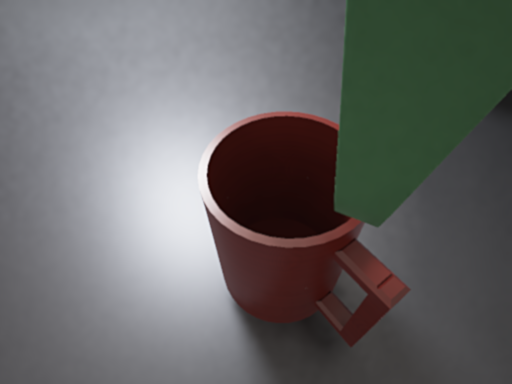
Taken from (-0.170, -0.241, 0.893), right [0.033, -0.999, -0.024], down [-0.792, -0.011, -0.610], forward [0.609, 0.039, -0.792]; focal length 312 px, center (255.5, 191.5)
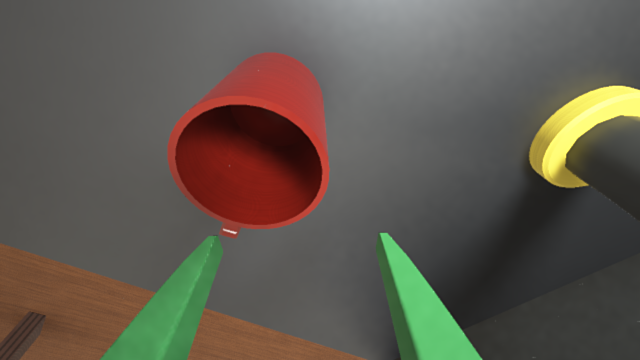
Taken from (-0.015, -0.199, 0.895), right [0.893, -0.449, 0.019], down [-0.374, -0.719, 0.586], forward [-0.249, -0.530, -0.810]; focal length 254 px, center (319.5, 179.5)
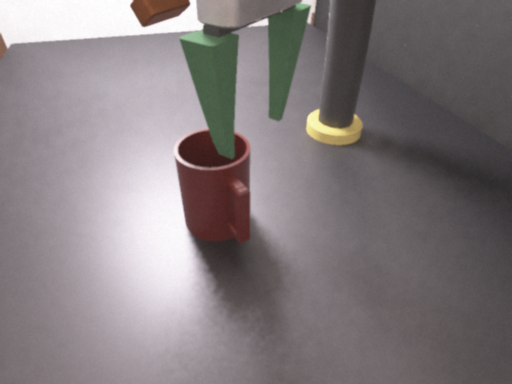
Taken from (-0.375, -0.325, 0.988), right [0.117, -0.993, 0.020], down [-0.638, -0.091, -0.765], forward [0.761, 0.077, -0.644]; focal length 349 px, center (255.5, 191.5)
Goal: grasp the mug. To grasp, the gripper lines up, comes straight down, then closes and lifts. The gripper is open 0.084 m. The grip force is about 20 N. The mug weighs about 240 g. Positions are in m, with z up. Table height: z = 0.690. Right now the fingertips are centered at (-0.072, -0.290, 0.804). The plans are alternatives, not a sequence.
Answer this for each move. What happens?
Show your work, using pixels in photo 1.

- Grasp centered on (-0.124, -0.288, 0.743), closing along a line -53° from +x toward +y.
Open fingertips: (298, 371) and (425, 262)
Their height above the table: 0.053 m
Way in: clear.
The fingers overlap it by 0.035 m from their tips.
Width at the pads: 0.011 m
Once gripped, the pads press on it head-on.
Weight: about 240 g
Center of mass: (288, 240), 0.055 m horizontally from the middle of where it's gripped
The pads can hold that.
Answer: It's held firmly, and lifts cleanly.

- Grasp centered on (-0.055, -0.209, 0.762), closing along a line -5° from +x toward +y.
Open fingertips: (193, 237) and (224, 122)
Their height above the table: 0.072 m
Way in: clear.
The fingers overlap it by 0.028 m from their tips.
They only catch its edge, so the first finger pushes it aside.
Answer: A finger catches its edge, and pushes it aside.

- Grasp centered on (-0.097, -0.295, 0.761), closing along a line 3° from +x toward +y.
Open fingertips: (363, 174) and (413, 338)
Their height above the table: 0.071 m
Way in: clear.
The fingers overlap it by 0.029 m from their tips.
They meet a corner or a slope.
That's too steep for friction to hold.
Answer: It slips out as the fingers close.

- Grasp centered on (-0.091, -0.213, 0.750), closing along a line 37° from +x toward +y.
Open fingertips: (178, 187) and (261, 305)
Their height above the table: 0.060 m
Way in: clear.
The fingers overlap it by 0.040 m from their tips.
They meet a corner or a slope.
That's too steep for friction to hold.
Answer: It slips out as the fingers close.

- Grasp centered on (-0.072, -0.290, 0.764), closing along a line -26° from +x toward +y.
Open fingertips: (337, 262) and (385, 144)
Their height above the table: 0.074 m
Way in: a finger hits the mug at (332, 231).
Answer: A finger hits the mug on the way in.
